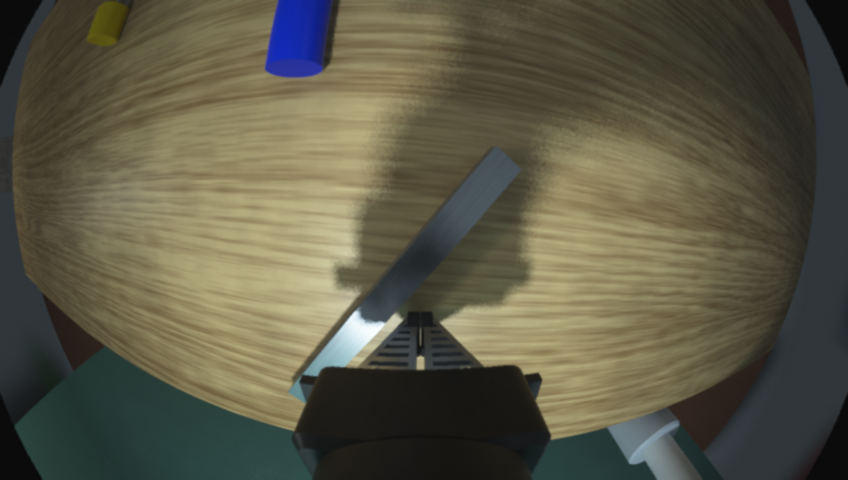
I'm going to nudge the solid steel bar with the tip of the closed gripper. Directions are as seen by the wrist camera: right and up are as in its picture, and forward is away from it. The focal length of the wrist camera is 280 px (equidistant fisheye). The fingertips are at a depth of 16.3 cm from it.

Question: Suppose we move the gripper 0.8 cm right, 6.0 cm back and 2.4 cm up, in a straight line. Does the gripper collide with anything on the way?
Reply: No
